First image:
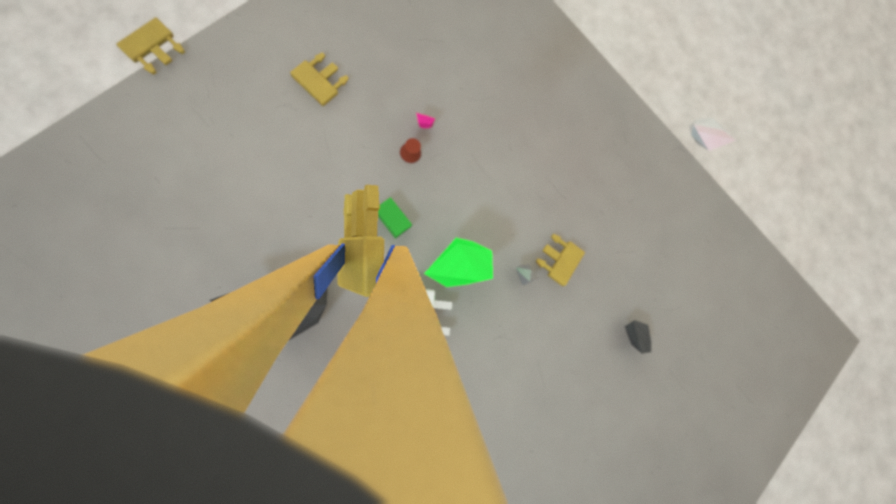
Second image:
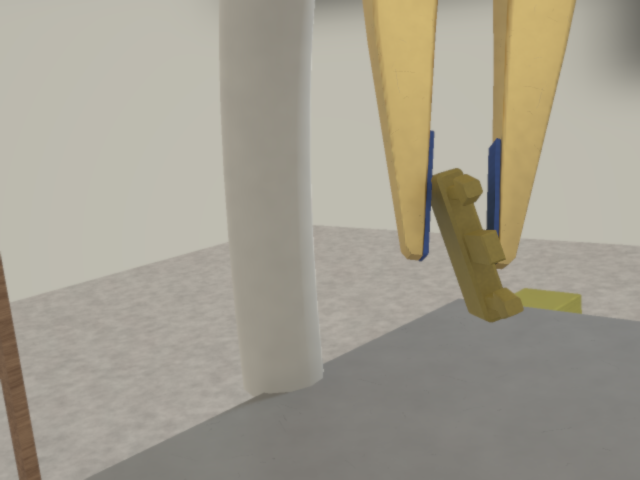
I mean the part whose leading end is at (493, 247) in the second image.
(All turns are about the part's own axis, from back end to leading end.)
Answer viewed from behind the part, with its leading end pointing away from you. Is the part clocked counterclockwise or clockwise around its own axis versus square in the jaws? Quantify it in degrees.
26 deg clockwise
